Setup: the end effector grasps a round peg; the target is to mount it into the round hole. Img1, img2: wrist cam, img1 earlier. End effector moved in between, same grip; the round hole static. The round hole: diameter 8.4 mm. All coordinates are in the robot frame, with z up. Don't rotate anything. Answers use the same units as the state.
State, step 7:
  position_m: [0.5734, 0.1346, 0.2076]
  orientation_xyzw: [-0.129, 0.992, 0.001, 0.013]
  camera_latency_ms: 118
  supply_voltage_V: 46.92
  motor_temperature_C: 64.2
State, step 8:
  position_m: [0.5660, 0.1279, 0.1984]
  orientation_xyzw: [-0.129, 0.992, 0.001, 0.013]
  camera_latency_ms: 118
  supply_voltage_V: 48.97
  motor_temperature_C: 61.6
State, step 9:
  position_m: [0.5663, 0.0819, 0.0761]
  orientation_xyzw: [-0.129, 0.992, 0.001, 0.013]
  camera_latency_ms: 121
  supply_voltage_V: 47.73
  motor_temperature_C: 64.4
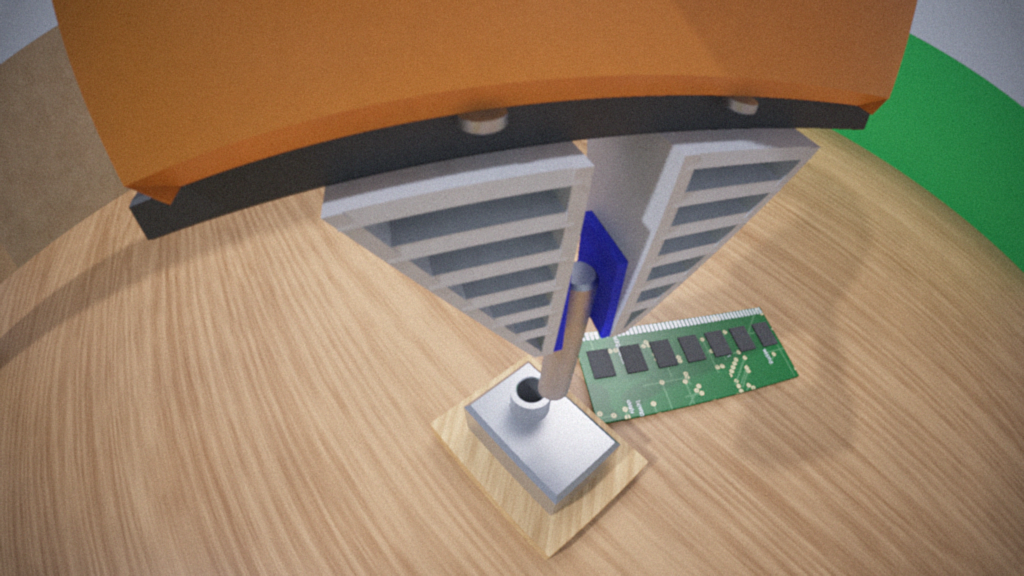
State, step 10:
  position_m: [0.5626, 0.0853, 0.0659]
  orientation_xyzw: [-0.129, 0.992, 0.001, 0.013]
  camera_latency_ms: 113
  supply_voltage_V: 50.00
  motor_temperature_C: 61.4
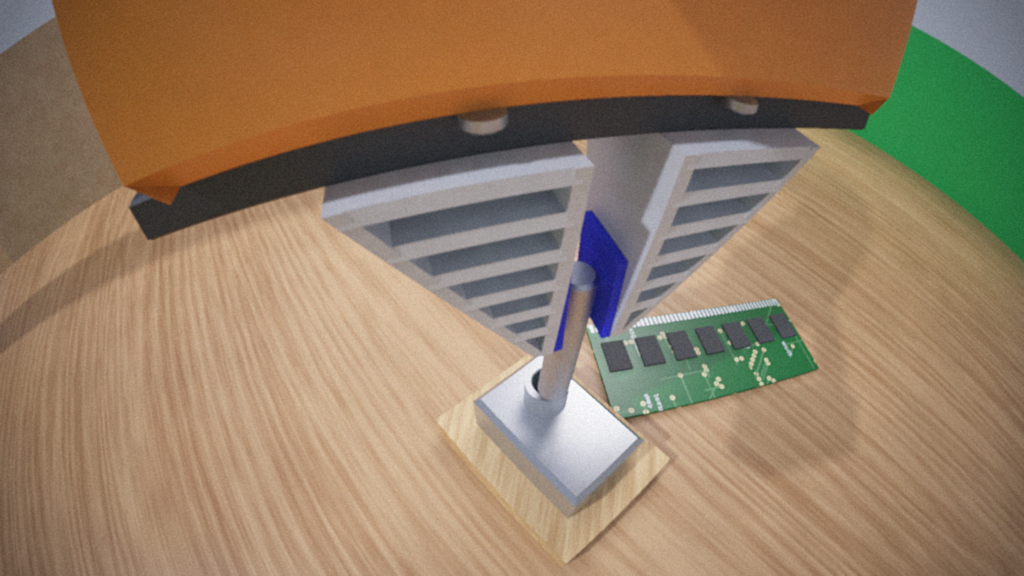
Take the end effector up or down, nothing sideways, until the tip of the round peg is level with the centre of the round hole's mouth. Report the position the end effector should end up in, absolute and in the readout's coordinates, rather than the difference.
[0.5626, 0.0853, 0.0645]
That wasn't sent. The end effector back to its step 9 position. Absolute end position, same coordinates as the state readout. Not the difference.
[0.5663, 0.0819, 0.0761]
